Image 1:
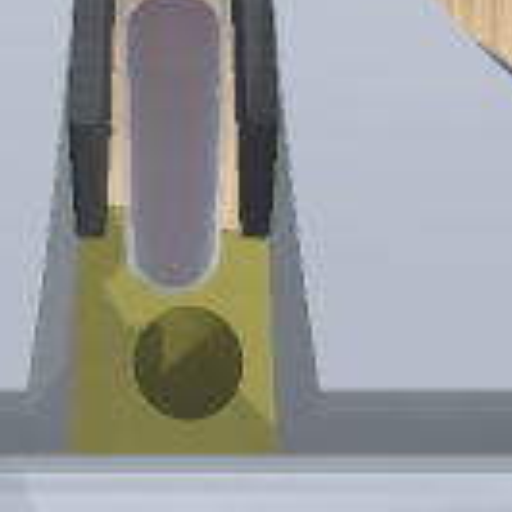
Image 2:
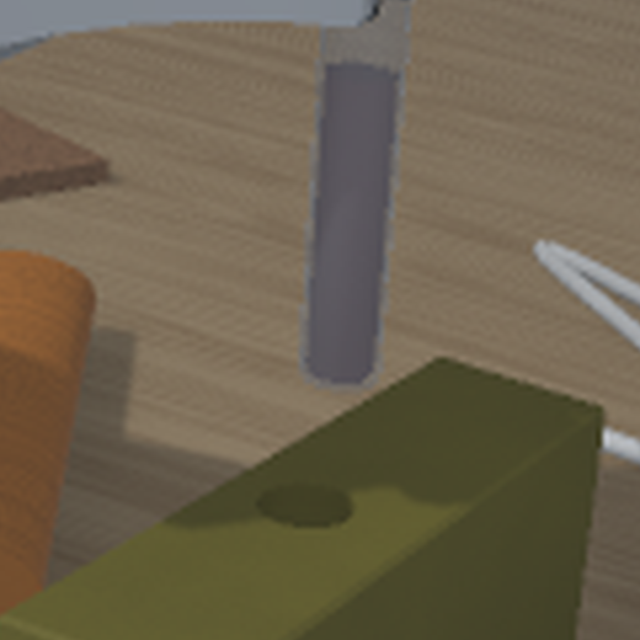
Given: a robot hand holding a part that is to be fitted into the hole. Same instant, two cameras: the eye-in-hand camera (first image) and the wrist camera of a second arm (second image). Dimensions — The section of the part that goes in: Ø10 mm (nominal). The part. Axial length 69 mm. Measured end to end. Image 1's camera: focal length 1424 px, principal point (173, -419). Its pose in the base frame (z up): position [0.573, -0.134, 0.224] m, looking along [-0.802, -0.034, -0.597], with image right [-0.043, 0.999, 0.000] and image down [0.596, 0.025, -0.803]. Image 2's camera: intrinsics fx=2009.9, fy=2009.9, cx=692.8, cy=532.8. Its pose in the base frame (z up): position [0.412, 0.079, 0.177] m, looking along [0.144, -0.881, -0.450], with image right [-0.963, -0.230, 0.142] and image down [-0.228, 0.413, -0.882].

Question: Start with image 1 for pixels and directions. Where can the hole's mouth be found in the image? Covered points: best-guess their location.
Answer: (188, 361)

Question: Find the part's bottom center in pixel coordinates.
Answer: (173, 256)

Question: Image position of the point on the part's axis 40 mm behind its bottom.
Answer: (173, 18)

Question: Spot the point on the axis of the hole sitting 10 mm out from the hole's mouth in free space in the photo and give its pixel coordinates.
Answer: (188, 316)

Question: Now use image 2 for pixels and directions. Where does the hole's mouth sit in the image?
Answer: (306, 505)

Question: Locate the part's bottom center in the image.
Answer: (338, 377)

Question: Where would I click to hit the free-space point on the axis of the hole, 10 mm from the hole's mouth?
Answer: (311, 434)

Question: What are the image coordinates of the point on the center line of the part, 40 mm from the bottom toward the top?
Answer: (363, 58)

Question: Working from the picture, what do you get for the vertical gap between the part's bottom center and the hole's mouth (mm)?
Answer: 17.7 mm

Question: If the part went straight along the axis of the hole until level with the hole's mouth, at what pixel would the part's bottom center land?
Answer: (330, 504)

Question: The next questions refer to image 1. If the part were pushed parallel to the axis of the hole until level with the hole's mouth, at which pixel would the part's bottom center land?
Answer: (173, 337)

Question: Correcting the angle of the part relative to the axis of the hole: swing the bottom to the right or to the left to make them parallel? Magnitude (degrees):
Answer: 0.0 degrees

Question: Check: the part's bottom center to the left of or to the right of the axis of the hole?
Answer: Left

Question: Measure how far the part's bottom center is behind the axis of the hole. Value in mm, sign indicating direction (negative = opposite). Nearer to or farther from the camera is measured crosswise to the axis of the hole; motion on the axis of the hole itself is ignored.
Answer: 2.5

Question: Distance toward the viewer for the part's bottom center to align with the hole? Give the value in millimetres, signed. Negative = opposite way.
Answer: 2.5
